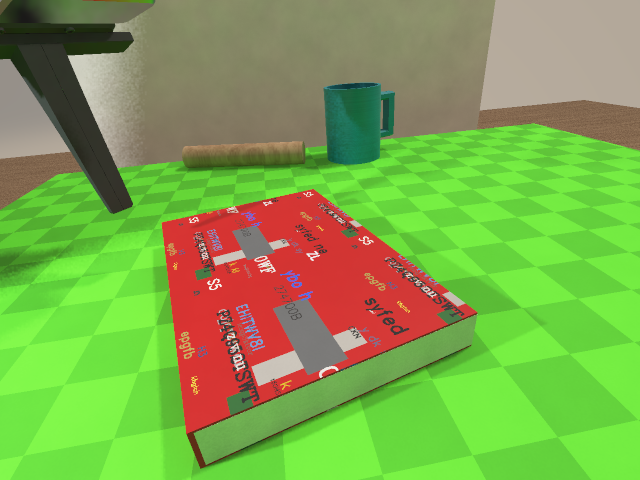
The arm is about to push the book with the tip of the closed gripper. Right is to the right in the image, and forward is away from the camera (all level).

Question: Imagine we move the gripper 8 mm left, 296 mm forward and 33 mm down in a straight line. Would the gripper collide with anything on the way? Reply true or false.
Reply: true
